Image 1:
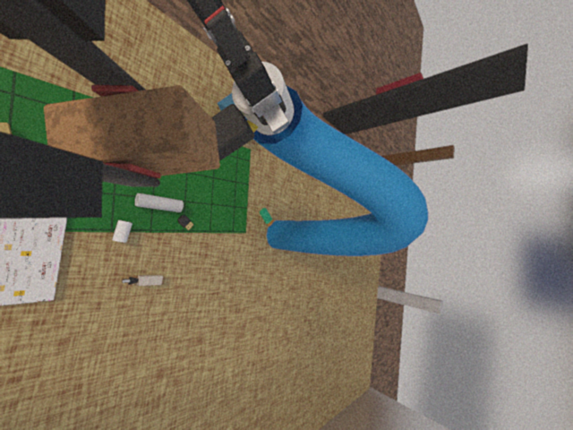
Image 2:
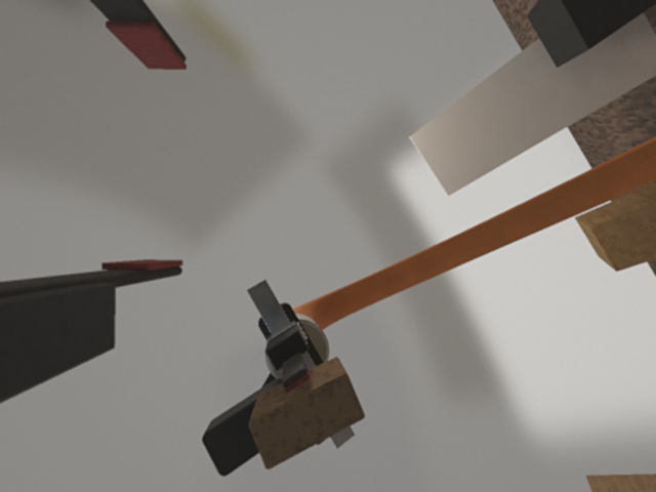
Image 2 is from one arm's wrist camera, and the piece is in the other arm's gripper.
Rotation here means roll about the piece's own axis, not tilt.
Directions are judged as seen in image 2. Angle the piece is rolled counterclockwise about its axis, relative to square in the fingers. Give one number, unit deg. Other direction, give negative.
-8
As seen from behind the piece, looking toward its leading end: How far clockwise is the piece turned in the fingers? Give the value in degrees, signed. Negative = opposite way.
-8
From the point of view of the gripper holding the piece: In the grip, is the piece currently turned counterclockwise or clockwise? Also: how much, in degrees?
8 deg counterclockwise
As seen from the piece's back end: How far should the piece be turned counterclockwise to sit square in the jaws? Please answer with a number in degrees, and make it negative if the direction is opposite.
-8
